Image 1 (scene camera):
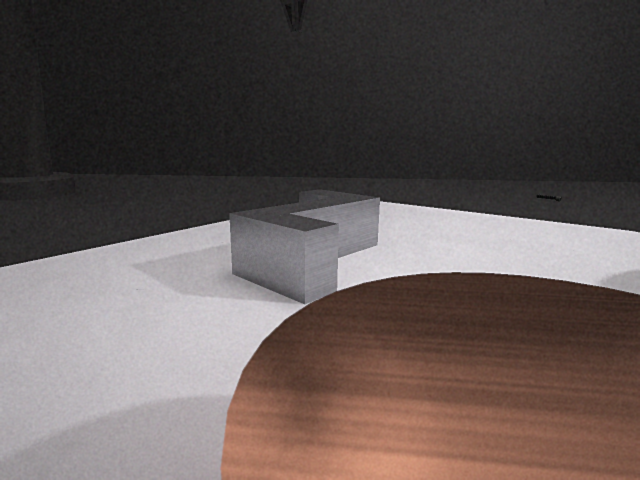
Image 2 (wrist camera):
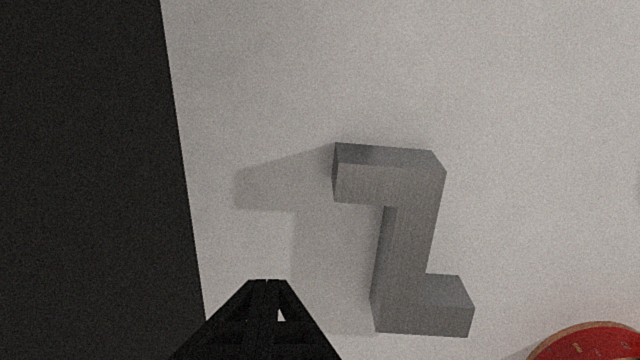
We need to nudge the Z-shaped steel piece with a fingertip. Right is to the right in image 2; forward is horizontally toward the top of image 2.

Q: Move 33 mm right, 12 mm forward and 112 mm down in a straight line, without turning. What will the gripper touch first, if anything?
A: Nothing
